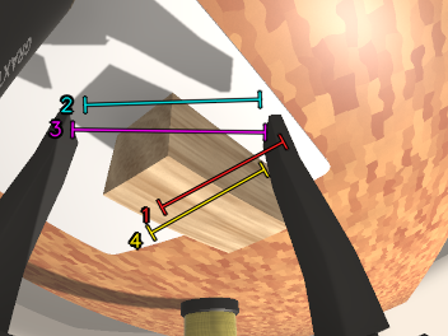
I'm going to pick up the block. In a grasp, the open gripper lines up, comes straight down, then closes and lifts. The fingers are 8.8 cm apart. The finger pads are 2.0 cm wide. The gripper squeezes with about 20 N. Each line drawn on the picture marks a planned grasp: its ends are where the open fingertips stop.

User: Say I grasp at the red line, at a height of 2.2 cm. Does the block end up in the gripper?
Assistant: Yes.
